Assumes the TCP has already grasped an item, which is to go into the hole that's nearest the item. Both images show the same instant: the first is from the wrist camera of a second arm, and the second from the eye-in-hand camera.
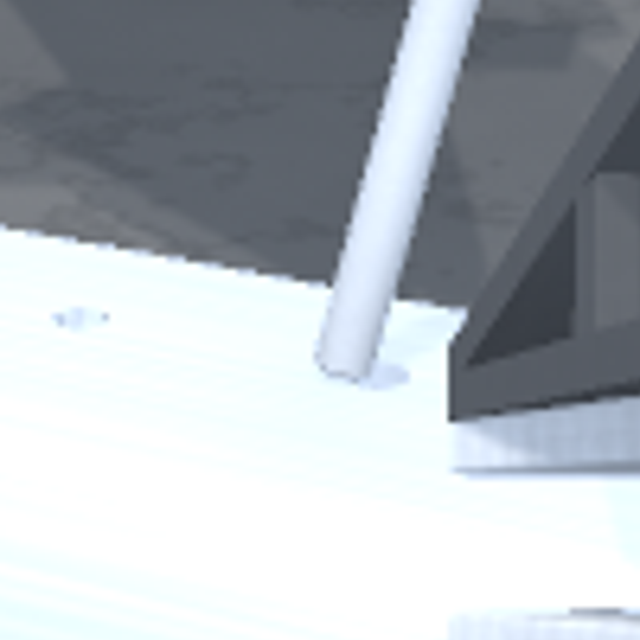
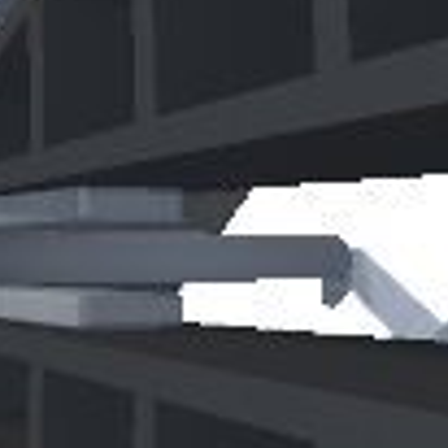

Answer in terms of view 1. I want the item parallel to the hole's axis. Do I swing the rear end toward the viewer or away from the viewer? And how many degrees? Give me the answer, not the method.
4 degrees toward
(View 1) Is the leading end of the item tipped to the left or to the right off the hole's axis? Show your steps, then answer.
Leading end at [341, 369]
30 mm back along its center line: [435, 37]
If it were straight, that would be at [350, 32]
The difference has a component of 84.9 px to the right
At about 12.26 px/mm, that's 84.9 / 12.26 = 6.9 mm
Its rear end leans asin(6.9 / 30) = 13° that way, so its leading end points to the left
=> left
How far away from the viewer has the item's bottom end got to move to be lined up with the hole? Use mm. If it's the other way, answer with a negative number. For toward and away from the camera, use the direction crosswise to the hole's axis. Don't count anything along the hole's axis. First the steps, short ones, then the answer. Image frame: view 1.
View 1: leading end at [341, 369], hole at [378, 375]
View 2: leading end at [340, 258], hole at [335, 285]
Let g be the gap along the axis, d the offset away from view 1's camera, and s the offset to the right in view 1
s ≈ -3.2 mm
In view 1 it looks 0.5 mm out along the axis: 0.91 g + 0.42 d = 0.5
In view 2 it looks 0.3 mm out along the axis: 0.76 g - 0.64 d + 0.12 s = 0.3
Solving: g = 0.7 mm, d = -0.3 mm
=> 0.3
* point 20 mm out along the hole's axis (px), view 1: [385, 157]
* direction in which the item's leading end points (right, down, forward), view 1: [-0.25, 0.88, 0.40]
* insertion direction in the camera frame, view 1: [-0.01, 0.88, 0.47]
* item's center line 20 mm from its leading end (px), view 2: [203, 257]
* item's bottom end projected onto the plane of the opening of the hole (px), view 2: [344, 259]
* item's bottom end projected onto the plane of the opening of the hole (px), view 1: [341, 376]
